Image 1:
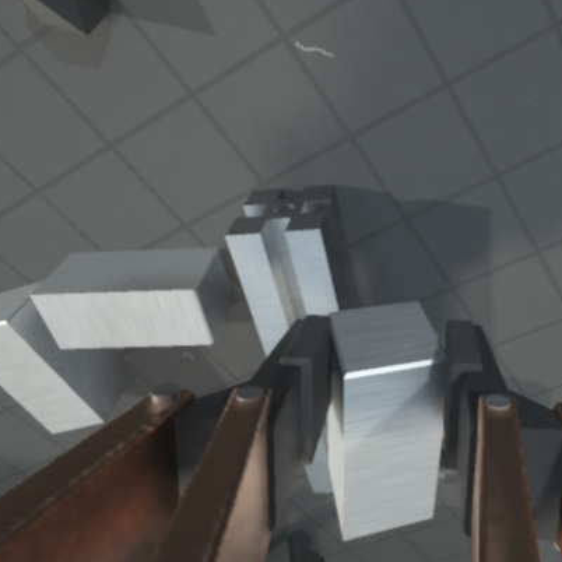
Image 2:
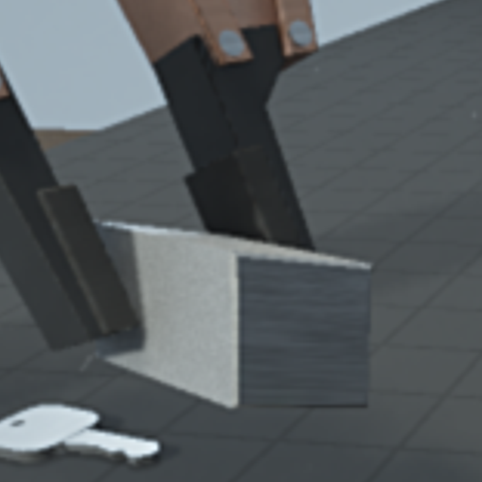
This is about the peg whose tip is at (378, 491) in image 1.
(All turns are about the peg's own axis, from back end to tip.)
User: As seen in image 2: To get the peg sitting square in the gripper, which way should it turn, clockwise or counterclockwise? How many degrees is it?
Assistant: 18 degrees counterclockwise

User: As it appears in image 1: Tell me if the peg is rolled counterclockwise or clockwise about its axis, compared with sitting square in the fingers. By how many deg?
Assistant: 18 degrees counterclockwise

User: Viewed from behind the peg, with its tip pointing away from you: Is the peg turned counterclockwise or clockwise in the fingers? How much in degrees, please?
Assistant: 18 degrees counterclockwise

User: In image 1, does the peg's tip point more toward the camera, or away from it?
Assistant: Away
